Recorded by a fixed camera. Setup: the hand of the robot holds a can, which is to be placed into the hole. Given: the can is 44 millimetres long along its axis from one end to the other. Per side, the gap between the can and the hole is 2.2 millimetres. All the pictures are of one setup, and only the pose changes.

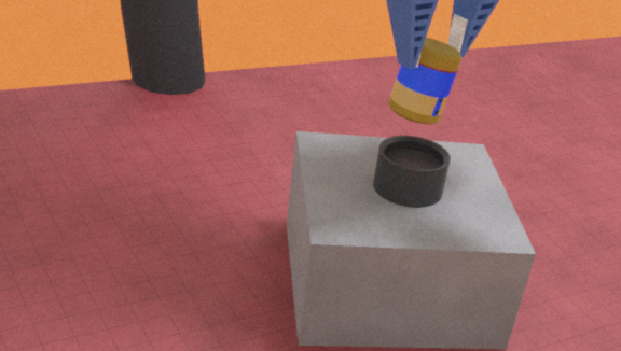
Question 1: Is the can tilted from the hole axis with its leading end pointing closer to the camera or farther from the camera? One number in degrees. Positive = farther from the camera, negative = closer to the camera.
-7.4

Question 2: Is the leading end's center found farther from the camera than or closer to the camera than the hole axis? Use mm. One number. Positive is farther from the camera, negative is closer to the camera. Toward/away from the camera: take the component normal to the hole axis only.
6

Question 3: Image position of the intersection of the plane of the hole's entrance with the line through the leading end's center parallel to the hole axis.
[406, 146]

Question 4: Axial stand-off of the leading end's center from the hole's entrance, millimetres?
23 mm

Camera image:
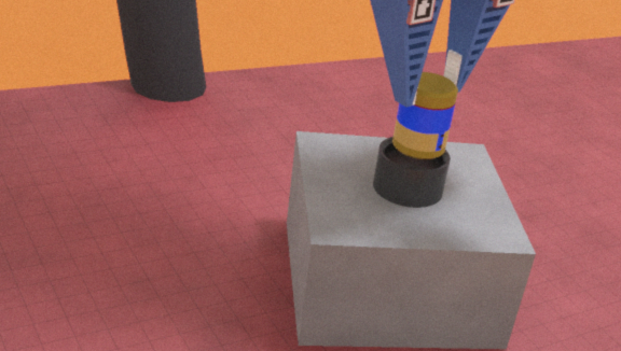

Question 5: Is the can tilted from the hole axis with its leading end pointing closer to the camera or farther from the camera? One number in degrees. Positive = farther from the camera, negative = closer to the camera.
0.0

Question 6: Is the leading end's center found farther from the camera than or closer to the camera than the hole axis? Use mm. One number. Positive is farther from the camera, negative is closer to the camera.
2

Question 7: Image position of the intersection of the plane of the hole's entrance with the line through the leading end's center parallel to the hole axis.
[417, 151]

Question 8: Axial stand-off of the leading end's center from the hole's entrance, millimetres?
3 mm

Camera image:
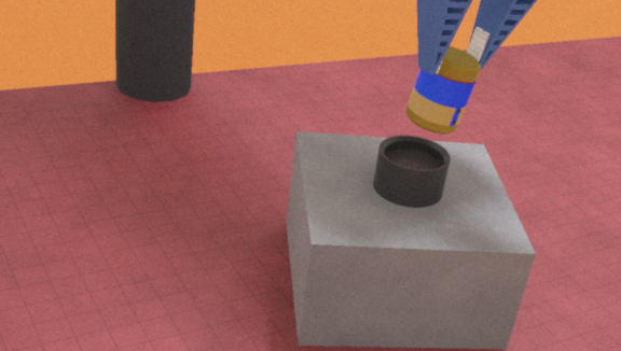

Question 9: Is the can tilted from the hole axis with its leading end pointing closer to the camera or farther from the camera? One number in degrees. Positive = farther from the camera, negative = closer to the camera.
-4.2

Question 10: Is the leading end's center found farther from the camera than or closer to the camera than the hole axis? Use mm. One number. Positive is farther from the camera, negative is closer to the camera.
1

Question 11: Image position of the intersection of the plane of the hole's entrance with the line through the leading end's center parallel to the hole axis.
[423, 153]

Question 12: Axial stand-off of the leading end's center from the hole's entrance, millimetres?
22 mm

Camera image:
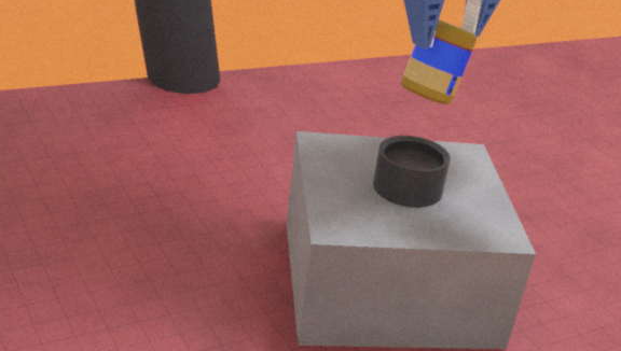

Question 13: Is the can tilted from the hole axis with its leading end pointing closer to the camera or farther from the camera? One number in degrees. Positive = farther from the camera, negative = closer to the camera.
-17.7

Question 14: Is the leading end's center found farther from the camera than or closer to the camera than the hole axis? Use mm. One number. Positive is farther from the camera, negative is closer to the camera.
8

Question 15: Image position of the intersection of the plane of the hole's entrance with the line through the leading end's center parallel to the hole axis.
[414, 146]

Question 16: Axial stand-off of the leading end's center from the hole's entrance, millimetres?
35 mm

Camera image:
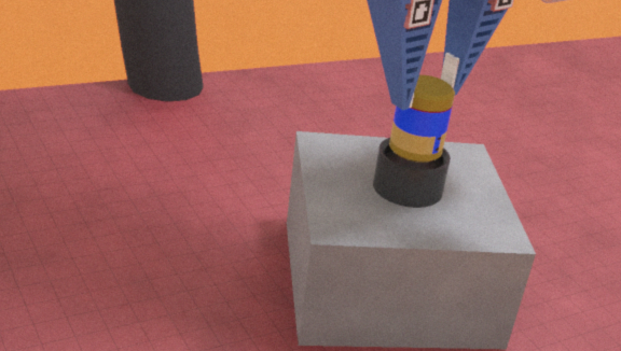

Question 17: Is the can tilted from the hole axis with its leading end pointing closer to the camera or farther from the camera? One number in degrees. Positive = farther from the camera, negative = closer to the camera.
0.0

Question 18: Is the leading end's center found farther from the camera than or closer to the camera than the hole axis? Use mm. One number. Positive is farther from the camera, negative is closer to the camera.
0

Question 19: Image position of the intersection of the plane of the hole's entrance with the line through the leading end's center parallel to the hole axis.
[414, 152]

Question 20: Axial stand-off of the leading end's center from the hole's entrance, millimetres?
2 mm

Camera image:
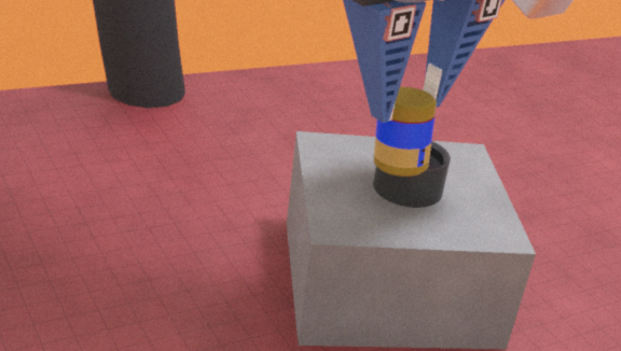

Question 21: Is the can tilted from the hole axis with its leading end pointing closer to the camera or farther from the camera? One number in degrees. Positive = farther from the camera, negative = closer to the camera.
-2.8

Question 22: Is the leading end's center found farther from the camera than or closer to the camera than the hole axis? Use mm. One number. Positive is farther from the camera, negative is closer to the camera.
-22

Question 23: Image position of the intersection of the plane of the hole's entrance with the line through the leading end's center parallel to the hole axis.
[400, 167]

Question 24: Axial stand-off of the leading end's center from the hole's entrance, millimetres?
1 mm

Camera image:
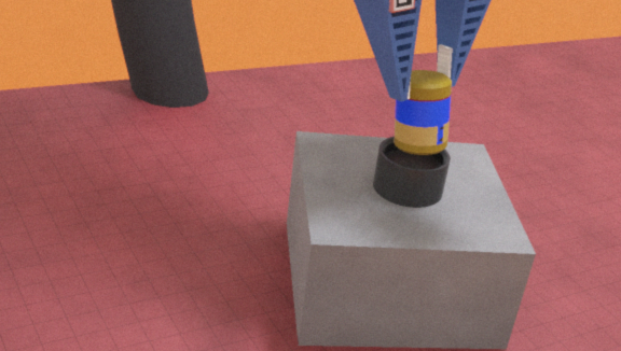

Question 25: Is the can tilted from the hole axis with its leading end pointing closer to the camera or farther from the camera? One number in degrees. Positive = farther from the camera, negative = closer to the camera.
-5.6

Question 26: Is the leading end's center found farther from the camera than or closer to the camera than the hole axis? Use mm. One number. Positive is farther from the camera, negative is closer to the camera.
3

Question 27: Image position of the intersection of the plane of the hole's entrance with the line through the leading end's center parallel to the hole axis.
[419, 151]

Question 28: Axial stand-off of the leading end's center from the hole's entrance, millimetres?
4 mm
